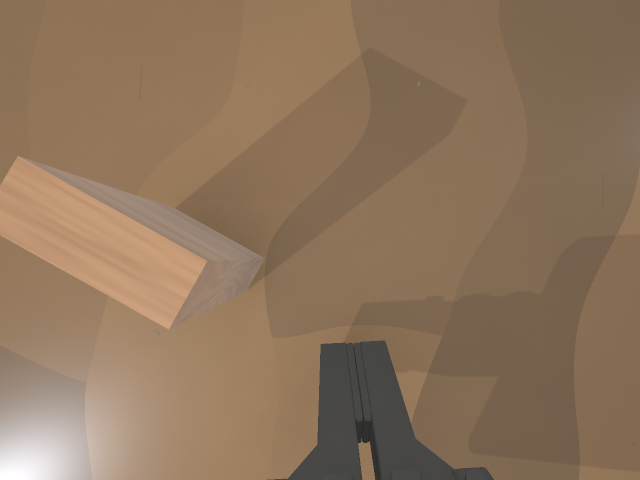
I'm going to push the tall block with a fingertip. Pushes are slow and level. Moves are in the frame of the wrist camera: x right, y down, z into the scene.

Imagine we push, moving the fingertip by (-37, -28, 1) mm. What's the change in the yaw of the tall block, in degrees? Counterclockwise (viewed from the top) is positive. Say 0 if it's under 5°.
0

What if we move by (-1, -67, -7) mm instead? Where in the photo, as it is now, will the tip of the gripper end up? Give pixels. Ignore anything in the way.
(352, 140)

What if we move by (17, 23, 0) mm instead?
(406, 425)
